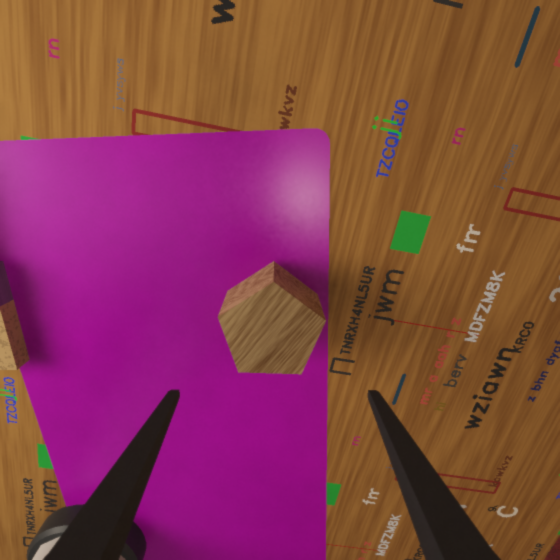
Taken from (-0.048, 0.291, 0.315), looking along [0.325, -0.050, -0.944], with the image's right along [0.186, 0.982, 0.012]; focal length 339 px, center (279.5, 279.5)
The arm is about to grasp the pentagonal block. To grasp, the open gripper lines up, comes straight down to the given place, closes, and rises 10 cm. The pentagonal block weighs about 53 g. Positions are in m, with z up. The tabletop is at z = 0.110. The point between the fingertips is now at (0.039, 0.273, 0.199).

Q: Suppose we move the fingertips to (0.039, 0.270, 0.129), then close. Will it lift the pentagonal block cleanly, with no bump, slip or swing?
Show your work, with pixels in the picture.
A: Open fingertips: (205, 318) and (333, 319)
Their height above the table: 0.019 m
Way in: clear.
The fingers overlap it by 0.020 m from their tips.
Width at the pads: 0.053 m
Once gripped, the pads press on it about 20° from head-on.
Weight: about 53 g
Center of mass: (271, 319), 0.001 m horizontally from the middle of where it's gripped
The pads can hold that.
Answer: Yes.

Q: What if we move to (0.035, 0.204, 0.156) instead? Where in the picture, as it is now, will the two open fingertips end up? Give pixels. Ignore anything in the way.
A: (73, 356) and (218, 357)

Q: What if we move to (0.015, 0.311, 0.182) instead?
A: (260, 307) and (440, 308)
